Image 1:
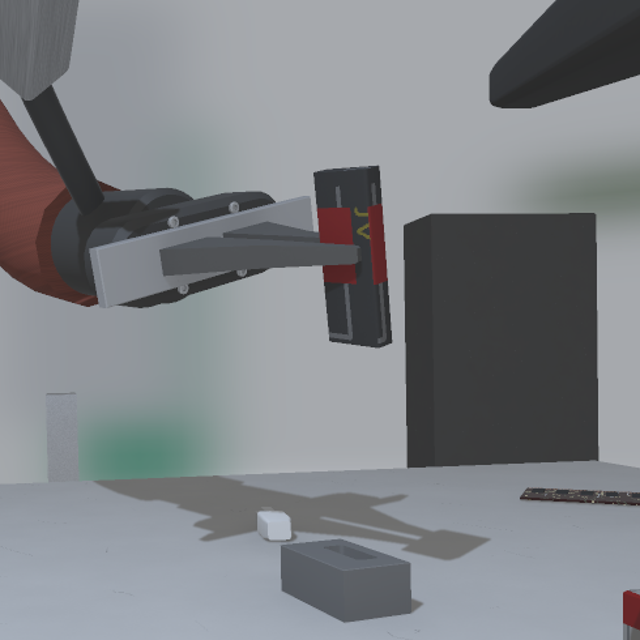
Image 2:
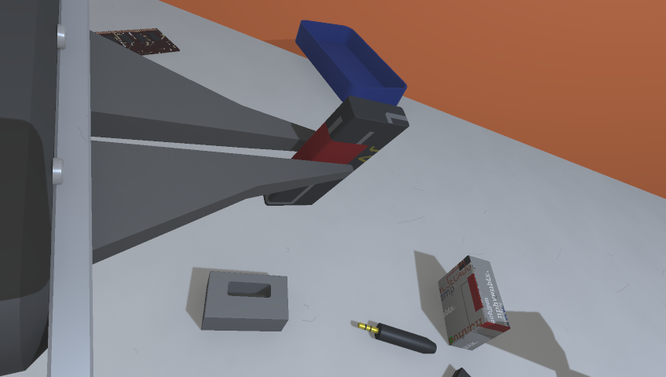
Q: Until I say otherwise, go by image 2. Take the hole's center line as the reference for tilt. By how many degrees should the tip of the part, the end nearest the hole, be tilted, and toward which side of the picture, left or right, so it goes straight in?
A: 15° to the right
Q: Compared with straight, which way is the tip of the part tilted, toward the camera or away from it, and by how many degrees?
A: Away from the camera, 8°
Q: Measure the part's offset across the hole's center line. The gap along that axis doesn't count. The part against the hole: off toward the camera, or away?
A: away
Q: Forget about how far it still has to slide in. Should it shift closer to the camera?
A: Yes
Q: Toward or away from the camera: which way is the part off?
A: Away from the camera
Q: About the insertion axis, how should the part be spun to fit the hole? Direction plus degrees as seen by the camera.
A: CW 17°
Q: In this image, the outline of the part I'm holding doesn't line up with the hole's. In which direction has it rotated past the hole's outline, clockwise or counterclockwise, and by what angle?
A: Counterclockwise, 17°.
